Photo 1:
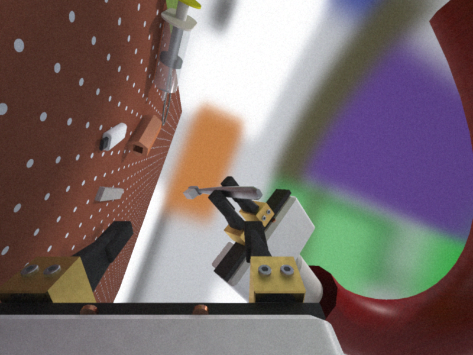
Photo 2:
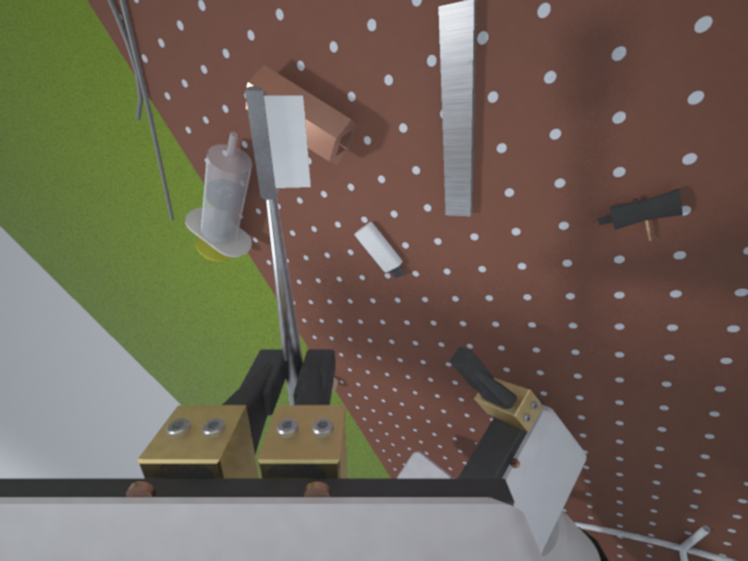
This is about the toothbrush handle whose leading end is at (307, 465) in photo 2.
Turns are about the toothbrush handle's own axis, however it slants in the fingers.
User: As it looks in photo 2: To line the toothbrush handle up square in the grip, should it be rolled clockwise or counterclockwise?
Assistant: Clockwise
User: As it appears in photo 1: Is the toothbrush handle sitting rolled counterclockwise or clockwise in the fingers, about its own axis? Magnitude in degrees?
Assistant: 9° clockwise
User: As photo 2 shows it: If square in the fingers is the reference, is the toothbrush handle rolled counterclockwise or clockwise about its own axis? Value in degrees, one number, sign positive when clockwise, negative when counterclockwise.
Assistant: -9
